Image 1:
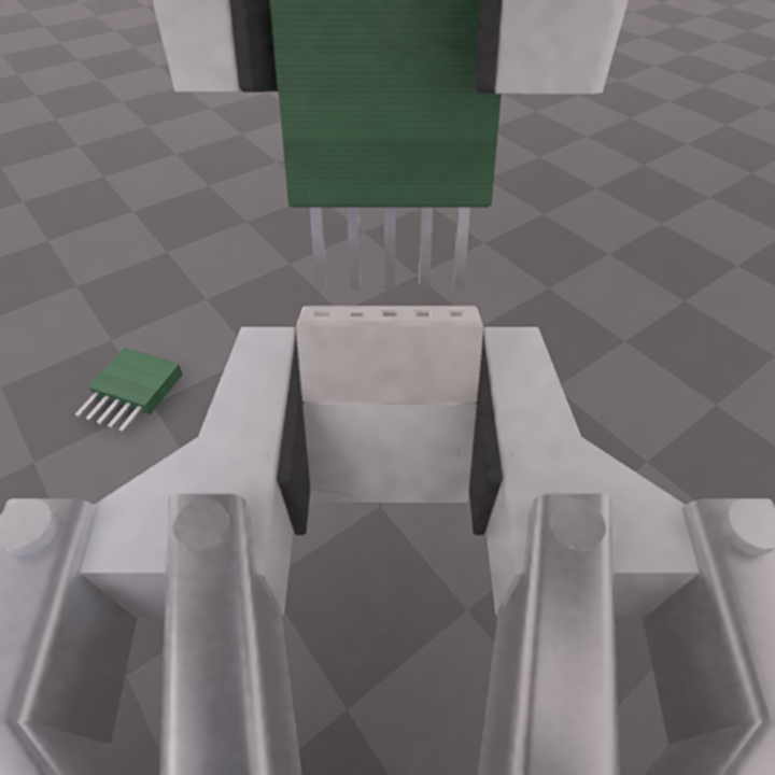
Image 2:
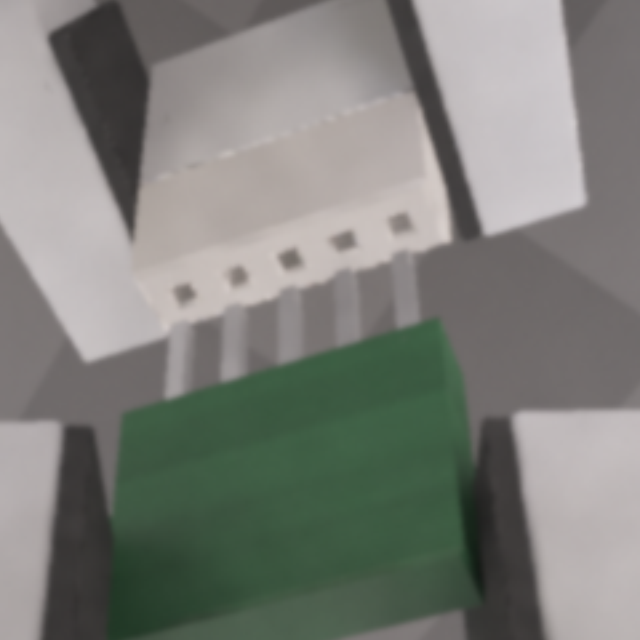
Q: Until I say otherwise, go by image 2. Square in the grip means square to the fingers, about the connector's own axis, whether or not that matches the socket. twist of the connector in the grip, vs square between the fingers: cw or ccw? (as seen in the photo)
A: ccw
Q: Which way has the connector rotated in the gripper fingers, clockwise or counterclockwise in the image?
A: Counterclockwise
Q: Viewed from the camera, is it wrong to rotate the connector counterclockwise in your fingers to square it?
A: Yes
